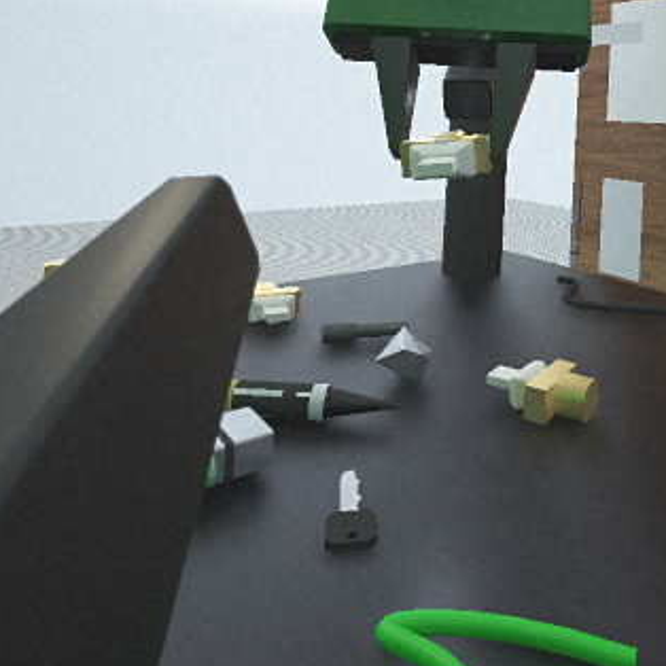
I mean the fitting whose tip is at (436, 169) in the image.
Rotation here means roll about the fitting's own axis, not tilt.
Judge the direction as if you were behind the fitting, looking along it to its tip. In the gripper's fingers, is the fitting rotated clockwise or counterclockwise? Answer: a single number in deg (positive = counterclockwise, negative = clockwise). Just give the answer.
-7

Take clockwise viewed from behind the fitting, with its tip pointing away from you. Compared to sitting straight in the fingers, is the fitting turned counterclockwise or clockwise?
clockwise

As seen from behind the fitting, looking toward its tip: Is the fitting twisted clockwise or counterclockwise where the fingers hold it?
clockwise

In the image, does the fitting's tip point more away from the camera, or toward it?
toward
